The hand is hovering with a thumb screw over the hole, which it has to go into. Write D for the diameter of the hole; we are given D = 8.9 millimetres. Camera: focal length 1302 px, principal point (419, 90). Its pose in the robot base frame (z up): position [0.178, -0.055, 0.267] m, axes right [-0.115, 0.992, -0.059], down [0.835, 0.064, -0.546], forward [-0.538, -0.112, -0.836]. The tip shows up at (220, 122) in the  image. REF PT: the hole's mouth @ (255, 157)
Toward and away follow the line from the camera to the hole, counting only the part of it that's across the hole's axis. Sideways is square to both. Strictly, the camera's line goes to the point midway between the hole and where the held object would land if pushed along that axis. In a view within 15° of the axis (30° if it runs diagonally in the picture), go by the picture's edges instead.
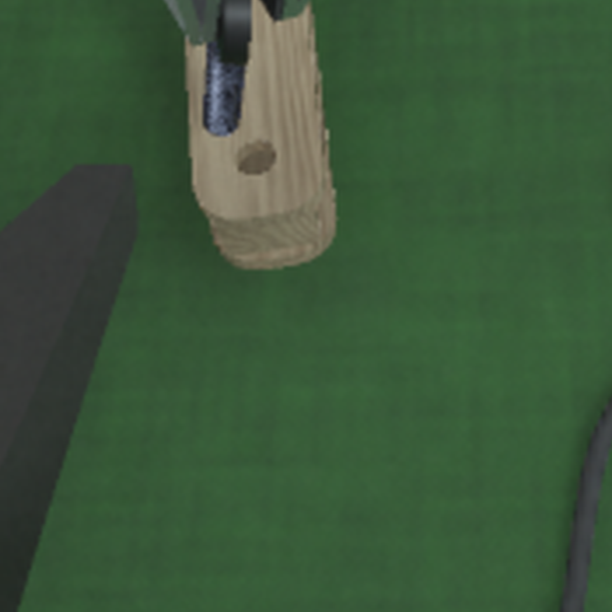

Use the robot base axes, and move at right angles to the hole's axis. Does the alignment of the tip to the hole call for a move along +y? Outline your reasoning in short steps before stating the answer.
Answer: Move right ≈ 4.4 mm, along [-0.45, 0.89, 0.00]
Move to the far side ≈ -0.4 mm, along [-0.89, -0.45, 0.00]
y: 4.4 × 0.89 + -0.4 × -0.45 = 4.1 mm
Final answer: yes

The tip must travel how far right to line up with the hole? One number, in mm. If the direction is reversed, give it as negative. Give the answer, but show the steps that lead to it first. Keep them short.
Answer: Tip at (220, 122), hole at (255, 157)
Gap along the axis ≈ 16.5 mm
Pushed straight in, it lands at (235, 162)
Its miss has a component of 20.7 px left
Scale that way ≈ 4.66 px/mm
Offset = 20.7 / 4.66 = 4.4 mm
Final answer: 4.4

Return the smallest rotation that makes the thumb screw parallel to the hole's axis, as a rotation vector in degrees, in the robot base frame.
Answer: [12, 9, 0]

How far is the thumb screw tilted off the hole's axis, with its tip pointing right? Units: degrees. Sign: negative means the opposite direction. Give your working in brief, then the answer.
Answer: Tip at (220, 122)
30 mm back along its center line: (229, 24)
If it were straight, that would be at (191, 38)
The difference has a component of 41.2 px right
At about 5.38 px/mm, that's 41.2 / 5.38 = 7.7 mm
Its back end leans asin(7.7 / 30) = 15° that way, so its tip points left
Final answer: -15

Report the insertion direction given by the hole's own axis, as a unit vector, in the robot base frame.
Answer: [0.00, 0.00, -1.00]

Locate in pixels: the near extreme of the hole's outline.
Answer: (260, 173)

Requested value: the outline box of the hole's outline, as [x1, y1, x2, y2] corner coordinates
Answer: [235, 139, 275, 175]

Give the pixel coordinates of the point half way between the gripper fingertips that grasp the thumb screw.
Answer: (231, 3)

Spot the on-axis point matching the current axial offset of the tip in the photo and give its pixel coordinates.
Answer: (242, 117)
